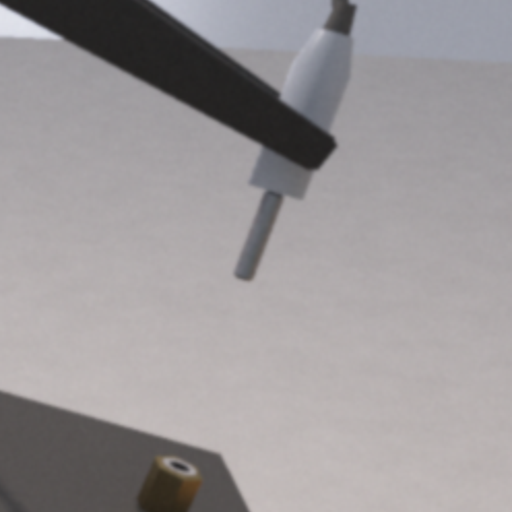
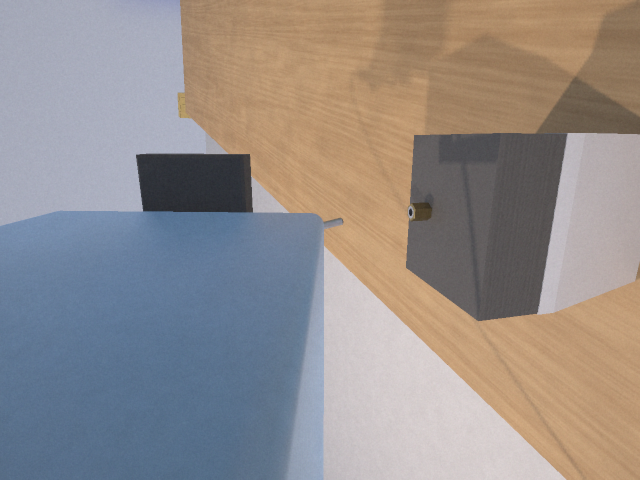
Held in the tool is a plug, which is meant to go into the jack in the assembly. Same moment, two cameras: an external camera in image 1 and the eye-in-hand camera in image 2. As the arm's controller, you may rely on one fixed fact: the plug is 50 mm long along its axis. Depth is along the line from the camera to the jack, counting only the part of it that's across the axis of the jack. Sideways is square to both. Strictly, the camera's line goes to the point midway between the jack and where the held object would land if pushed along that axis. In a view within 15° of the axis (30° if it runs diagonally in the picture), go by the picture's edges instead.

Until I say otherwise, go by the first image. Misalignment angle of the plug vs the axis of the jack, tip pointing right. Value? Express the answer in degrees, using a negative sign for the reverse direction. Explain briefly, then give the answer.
Tip at [242, 279]
30 mm back along its center line: [297, 133]
If it were straight, that would be at [305, 138]
The difference has a component of 9.7 px left
At about 5.46 px/mm, that's 9.7 / 5.46 = 1.8 mm
Its back end leans asin(1.8 / 30) = 3° that way, so its tip points right
=> 3

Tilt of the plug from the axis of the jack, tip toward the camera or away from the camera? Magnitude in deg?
toward, 11°

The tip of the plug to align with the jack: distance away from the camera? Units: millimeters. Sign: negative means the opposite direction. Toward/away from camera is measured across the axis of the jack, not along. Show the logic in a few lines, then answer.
The first image: tip at [242, 279], jack at [179, 466]
The second image: tip at [342, 220], jack at [410, 212]
Let g be the gap along the axis, d the offset away from the first image's camera, and s the offset to the right in the first image
s ≈ -4.0 mm
In the first image it looks 38.9 mm out along the axis: 0.94 g + 0.35 d = 38.9
In the second image it looks 2.9 mm across the axis (down is positive): 0.85 d - 0.52 s = 2.9
Solving: g = 41.0 mm, d = 1.0 mm
=> -1.0
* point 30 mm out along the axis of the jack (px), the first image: [238, 338]
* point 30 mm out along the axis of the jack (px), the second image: [360, 214]
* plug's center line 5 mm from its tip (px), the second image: [333, 223]
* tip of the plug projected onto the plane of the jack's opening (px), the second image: [413, 217]
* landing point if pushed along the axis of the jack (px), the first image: [161, 457]

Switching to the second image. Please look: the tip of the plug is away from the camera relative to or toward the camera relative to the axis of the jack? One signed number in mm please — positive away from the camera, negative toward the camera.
-2.9

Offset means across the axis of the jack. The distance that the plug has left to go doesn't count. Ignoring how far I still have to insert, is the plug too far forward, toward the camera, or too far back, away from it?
It's too far forward.
